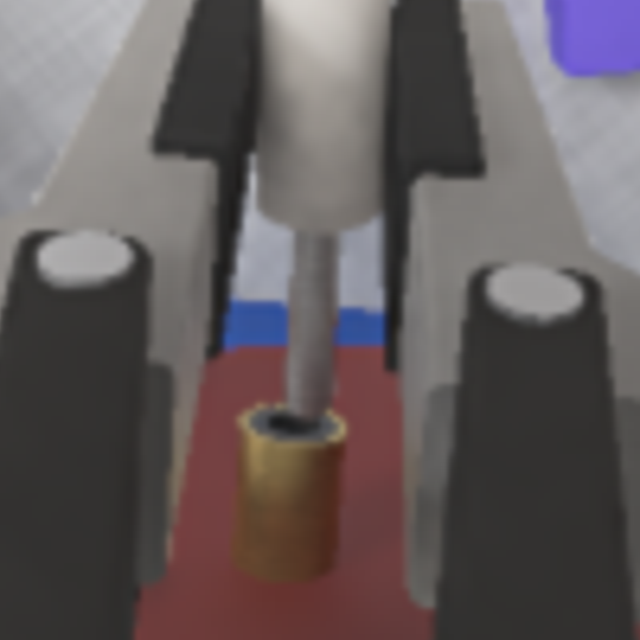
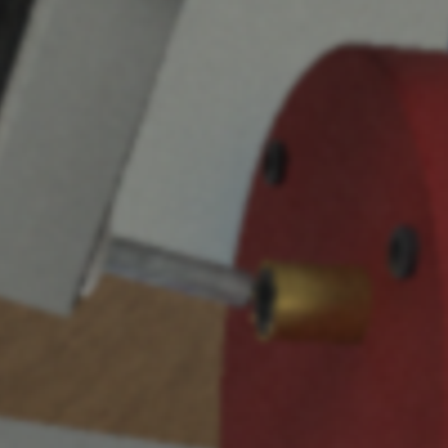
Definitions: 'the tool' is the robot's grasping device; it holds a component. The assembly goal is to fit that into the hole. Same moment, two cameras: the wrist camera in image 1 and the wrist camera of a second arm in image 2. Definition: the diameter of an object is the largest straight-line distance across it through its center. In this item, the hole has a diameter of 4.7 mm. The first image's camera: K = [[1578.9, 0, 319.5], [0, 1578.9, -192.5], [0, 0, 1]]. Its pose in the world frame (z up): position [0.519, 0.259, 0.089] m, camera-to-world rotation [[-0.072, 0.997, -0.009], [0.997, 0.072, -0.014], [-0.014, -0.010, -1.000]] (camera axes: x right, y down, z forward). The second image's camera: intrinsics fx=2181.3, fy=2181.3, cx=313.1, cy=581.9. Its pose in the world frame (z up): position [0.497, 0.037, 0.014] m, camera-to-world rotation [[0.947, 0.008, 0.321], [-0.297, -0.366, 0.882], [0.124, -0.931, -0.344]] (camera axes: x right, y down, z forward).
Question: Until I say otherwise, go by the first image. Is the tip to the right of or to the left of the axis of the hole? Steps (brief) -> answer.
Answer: Tip at (308, 410), hole at (293, 424)
Gap along the axis ≈ 1.5 mm
Pushed straight in, it lands at (307, 428)
Its miss has a component of 14.5 px right
Scale that way ≈ 12.32 px/mm
Offset = 14.5 / 12.32 = 1.2 mm
=> right
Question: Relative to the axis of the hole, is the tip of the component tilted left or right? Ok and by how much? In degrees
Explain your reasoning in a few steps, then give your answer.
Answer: Tip at (308, 410)
30 mm back along its center line: (324, 59)
If it were straight, that would be at (335, 40)
The difference has a component of 10.4 px left
At about 12.63 px/mm, that's 10.4 / 12.63 = 0.8 mm
Its rear end leans asin(0.8 / 30) = 2° that way, so its tip points right
=> right, 2°
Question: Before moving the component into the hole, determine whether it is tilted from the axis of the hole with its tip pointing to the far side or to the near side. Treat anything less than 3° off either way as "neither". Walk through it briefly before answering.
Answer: If it were straight, the component would be seen about 70° from end-on
It's seen about 58° from end-on
Its rear end leans 70 - 58 = 12° to the near side, so its tip points to the far side
=> far side
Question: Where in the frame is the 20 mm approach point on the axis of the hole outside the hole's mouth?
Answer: (311, 178)
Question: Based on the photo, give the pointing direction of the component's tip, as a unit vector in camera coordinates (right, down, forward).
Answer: [-0.04, 0.98, 0.20]
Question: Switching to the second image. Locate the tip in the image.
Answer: (249, 291)
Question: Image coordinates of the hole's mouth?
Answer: (264, 300)
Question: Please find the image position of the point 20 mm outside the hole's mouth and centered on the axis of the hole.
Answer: (83, 291)
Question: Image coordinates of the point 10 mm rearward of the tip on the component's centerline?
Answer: (164, 268)
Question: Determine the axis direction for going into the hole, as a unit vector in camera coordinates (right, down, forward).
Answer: [0.95, 0.01, 0.32]
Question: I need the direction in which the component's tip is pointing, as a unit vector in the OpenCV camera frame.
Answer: [0.89, 0.19, 0.41]
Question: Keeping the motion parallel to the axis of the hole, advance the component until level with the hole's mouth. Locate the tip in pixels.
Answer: (262, 291)
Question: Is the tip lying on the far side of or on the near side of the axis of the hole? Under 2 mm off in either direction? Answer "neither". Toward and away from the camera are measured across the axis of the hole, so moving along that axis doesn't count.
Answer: neither
